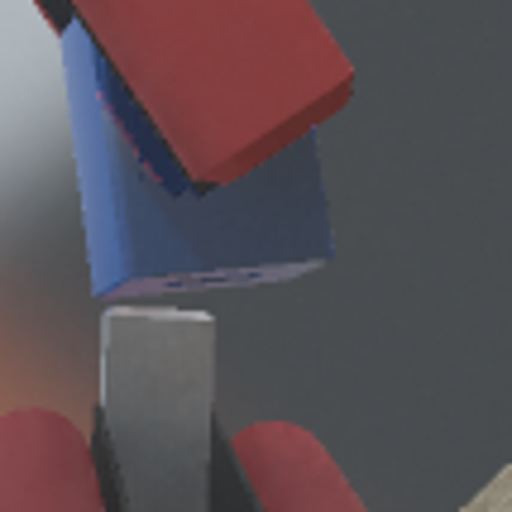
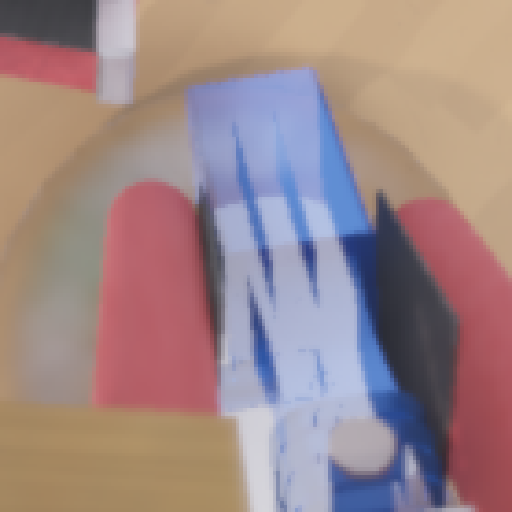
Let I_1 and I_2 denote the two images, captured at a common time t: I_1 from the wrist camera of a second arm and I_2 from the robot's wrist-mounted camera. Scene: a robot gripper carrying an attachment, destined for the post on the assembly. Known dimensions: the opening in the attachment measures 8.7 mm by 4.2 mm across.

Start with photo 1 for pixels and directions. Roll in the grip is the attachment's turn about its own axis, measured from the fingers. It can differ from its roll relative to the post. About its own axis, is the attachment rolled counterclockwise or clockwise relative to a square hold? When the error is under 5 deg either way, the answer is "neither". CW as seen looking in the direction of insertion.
counterclockwise
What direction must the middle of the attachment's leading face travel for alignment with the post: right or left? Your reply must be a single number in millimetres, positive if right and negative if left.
-4.2
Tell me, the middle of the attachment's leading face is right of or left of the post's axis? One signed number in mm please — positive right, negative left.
+4.2
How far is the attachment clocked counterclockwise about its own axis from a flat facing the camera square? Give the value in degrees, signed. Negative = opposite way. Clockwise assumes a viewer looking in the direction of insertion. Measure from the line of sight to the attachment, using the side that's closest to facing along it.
+16
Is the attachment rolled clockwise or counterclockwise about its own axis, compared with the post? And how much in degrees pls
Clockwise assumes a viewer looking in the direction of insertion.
8 deg counterclockwise
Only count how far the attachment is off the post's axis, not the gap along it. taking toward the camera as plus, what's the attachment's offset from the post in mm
-15.8 mm
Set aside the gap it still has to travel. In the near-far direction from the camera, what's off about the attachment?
It's too far from the camera.
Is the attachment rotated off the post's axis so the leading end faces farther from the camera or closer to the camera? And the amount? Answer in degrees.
5 deg closer
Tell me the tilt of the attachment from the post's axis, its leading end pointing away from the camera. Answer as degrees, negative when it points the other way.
-5
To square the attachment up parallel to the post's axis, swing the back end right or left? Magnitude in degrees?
11 deg right
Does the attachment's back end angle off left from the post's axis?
yes
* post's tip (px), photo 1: (158, 308)
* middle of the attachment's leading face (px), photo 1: (211, 280)
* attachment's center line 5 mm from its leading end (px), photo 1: (203, 223)
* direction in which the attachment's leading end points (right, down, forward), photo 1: [0.11, 0.97, -0.21]
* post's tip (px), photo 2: (115, 80)
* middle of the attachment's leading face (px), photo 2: (255, 143)
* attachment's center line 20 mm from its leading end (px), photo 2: (294, 280)
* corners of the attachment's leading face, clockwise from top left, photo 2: (183, 86), (316, 65), (321, 196), (197, 216)
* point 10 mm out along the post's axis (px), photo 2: (114, 155)
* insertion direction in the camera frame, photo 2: [0.01, -0.68, 0.73]
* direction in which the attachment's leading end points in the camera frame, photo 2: [-0.11, -0.55, 0.83]
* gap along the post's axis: 2.6 mm
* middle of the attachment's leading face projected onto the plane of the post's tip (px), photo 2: (253, 124)
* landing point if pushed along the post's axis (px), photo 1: (210, 310)
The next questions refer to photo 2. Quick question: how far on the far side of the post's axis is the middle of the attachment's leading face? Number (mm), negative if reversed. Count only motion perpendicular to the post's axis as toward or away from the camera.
+7.5
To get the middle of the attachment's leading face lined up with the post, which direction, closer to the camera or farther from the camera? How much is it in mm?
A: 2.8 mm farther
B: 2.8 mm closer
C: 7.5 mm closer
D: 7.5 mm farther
C
